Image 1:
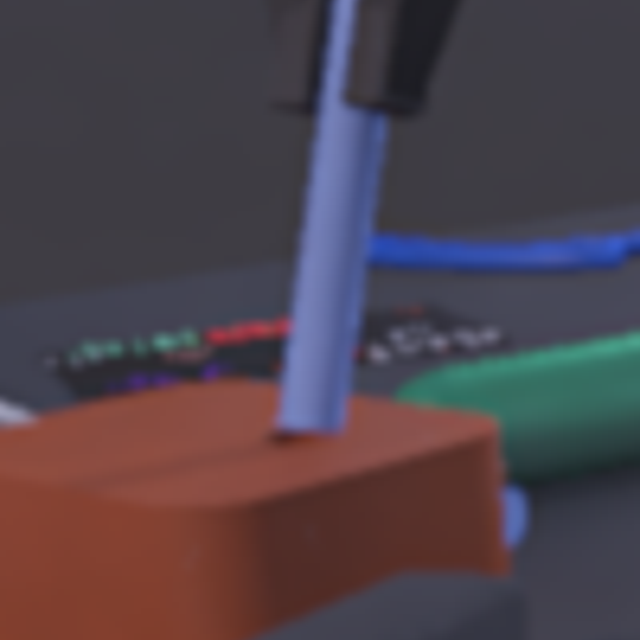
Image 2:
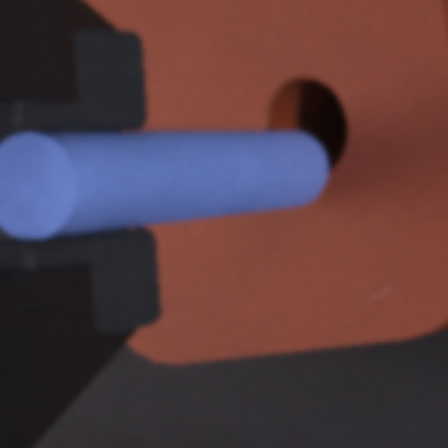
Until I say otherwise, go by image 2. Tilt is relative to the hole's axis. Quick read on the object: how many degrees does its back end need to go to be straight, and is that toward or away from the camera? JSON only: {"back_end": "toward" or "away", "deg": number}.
{"back_end": "away", "deg": 16.5}
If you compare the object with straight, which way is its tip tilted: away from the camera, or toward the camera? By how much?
Away from the camera, 16.5 degrees
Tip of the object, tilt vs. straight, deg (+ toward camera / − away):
-16.5°
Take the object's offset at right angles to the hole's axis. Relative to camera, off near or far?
Far
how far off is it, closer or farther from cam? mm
farther, 1 mm
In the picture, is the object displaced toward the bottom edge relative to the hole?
Yes
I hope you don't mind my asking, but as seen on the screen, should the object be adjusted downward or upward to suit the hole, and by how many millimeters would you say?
Upward, 4 mm
